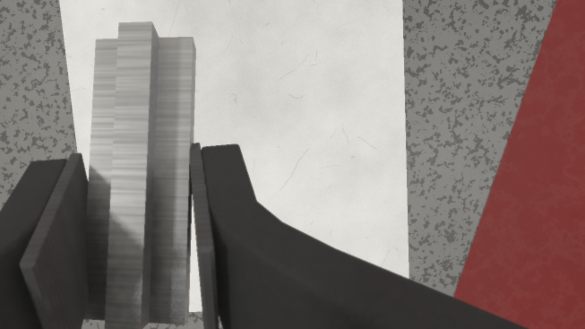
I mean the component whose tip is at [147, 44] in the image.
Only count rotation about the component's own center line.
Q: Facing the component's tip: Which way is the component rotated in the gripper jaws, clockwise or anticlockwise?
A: clockwise
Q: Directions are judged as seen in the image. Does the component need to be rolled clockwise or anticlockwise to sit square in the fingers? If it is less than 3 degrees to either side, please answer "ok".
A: clockwise
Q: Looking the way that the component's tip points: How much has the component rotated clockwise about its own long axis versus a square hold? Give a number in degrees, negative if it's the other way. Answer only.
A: -6
